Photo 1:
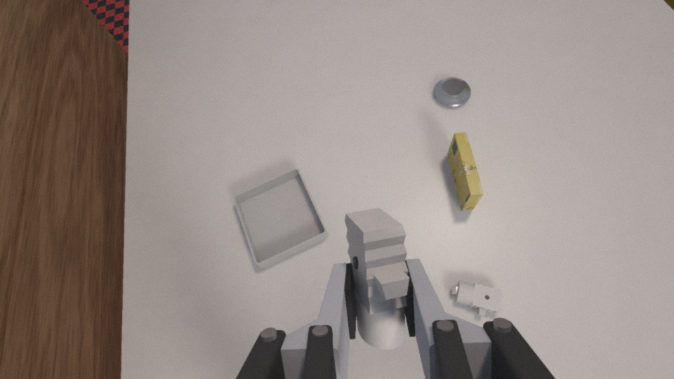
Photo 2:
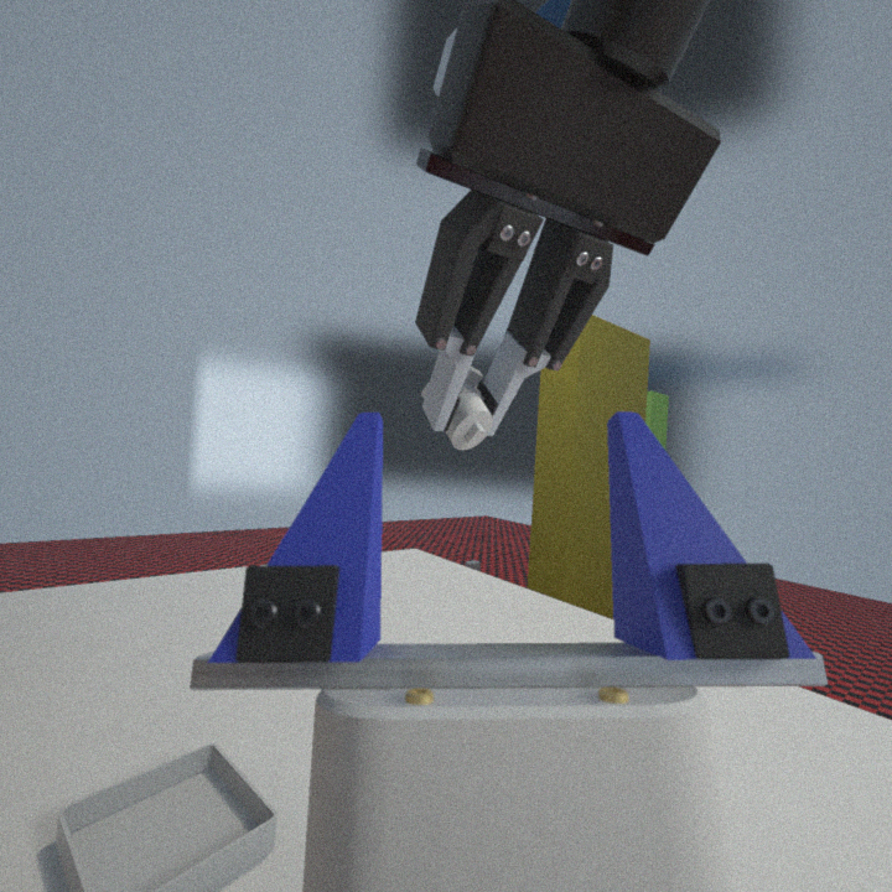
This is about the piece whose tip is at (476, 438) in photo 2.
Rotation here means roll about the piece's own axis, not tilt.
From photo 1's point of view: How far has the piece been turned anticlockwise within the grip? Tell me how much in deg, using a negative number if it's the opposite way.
18
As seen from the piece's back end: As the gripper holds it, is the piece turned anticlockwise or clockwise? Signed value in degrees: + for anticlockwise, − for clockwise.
18
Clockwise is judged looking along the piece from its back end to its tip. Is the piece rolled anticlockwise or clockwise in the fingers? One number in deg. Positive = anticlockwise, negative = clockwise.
18
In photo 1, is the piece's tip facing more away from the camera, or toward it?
Away
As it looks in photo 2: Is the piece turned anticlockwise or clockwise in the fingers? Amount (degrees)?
Clockwise, 18°
